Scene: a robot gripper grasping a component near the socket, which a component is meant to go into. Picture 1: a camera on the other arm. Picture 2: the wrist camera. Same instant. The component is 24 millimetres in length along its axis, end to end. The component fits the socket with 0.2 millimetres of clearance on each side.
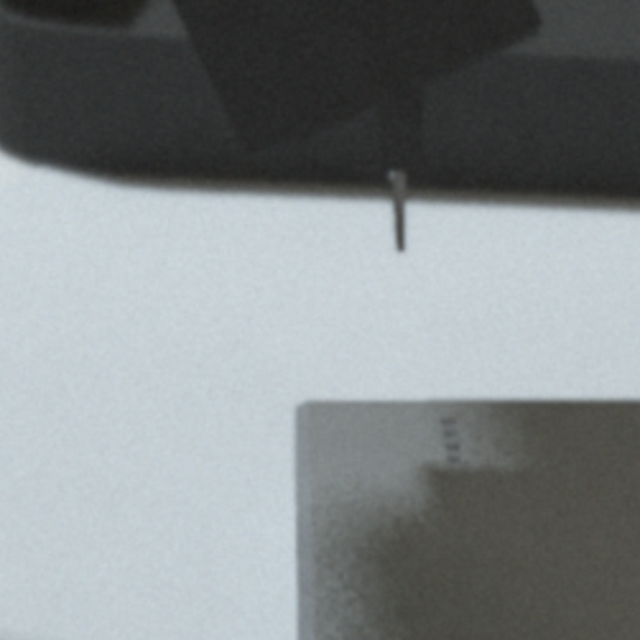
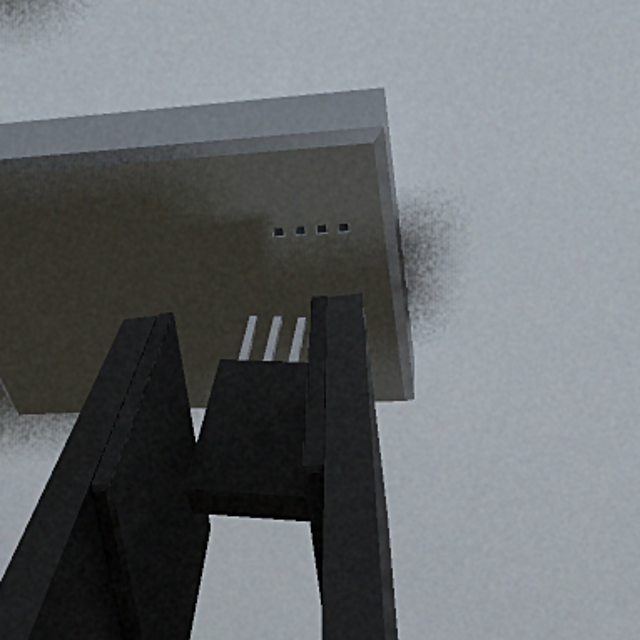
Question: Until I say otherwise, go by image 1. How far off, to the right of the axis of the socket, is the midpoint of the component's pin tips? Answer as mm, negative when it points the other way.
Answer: -4.7

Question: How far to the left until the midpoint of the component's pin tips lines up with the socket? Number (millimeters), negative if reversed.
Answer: -4.7

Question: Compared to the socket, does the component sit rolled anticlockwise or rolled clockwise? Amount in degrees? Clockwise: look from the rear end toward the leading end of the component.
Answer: Clockwise, 1 deg

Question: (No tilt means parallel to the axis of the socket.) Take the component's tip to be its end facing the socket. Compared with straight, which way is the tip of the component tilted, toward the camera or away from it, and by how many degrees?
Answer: Away from the camera, 5°

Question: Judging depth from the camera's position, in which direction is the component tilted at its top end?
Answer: Toward the camera's position

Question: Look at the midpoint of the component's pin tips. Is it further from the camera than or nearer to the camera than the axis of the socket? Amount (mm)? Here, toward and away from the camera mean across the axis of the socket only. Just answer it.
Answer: Nearer, 0.8 mm

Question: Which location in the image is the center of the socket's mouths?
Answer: (451, 439)

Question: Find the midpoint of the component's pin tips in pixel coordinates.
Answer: (398, 230)

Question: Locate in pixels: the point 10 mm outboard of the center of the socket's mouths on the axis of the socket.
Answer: (454, 329)

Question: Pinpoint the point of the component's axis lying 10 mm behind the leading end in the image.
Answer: (397, 111)

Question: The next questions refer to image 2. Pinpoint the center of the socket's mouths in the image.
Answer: (310, 230)

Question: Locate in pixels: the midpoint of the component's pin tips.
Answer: (290, 319)

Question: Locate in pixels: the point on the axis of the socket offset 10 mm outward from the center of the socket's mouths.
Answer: (305, 291)

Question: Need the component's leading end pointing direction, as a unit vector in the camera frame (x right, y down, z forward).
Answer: [0.21, -0.70, 0.69]

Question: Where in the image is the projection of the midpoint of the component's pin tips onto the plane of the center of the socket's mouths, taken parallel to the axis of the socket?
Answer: (301, 199)

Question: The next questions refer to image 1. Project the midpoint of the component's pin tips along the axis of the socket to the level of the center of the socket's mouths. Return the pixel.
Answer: (395, 442)

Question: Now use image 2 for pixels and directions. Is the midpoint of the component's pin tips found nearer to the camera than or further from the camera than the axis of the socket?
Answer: Nearer

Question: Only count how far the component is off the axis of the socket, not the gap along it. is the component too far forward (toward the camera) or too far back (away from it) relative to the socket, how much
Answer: too far forward, 4.6 mm
